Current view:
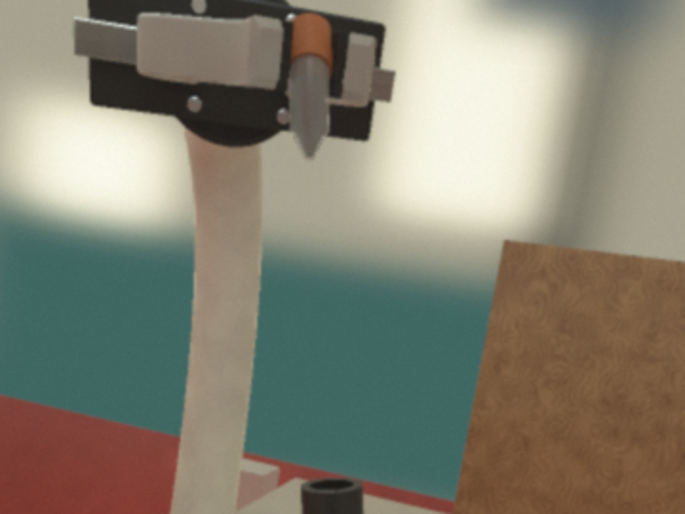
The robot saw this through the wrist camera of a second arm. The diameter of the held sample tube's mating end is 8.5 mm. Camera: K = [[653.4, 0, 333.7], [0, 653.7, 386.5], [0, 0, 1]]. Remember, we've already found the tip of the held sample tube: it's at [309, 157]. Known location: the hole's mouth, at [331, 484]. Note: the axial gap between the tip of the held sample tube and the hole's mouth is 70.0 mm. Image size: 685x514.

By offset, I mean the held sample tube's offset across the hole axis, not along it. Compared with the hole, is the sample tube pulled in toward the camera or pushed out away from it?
Pushed out
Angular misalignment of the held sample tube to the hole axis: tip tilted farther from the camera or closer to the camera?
closer
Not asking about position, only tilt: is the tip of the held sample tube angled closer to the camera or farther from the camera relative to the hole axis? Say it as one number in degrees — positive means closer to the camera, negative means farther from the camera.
25
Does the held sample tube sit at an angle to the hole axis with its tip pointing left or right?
left
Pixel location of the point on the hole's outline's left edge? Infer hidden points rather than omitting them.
[309, 485]
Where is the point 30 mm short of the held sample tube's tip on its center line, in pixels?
[309, 50]
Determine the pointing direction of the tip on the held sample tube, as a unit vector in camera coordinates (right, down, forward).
[0.01, 0.94, -0.34]
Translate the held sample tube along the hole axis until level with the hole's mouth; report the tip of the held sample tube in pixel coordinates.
[324, 479]
